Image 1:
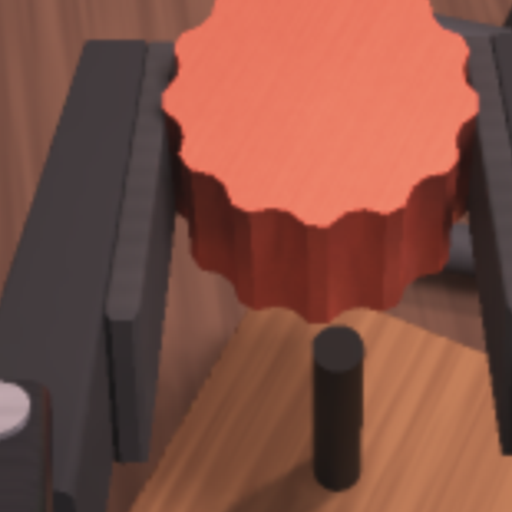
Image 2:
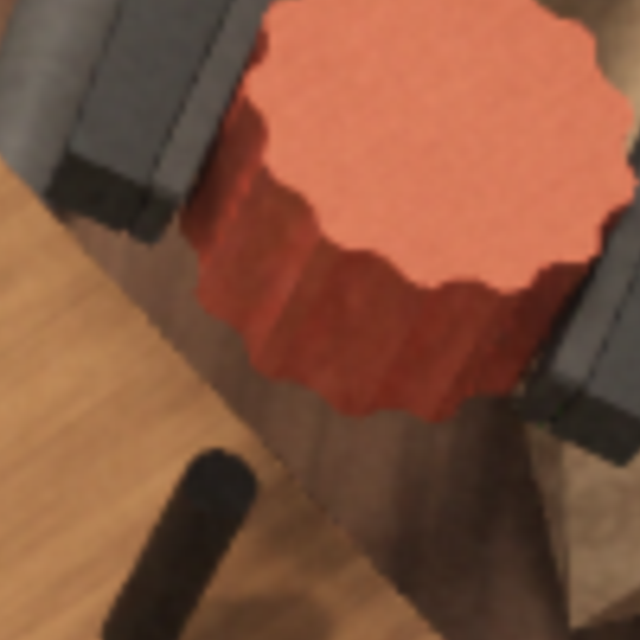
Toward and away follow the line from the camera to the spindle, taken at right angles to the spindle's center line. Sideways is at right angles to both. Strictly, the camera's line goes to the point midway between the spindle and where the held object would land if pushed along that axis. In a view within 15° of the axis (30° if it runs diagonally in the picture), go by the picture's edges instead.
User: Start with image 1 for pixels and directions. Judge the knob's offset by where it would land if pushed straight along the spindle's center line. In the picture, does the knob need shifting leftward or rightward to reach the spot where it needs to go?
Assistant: It needs shifting rightward.
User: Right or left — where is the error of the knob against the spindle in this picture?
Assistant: Left
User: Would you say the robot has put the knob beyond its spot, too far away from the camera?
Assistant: No
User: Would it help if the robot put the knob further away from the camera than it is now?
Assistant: Yes
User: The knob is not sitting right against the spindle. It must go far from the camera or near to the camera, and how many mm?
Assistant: Far from the camera, by 2.5 mm.
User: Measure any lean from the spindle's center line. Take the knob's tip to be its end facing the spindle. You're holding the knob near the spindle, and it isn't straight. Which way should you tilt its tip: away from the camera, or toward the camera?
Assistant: toward
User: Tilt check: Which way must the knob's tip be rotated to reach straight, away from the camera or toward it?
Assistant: The tip must be rotated 4.5° toward the camera.
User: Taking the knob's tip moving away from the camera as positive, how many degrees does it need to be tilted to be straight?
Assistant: -4.5°
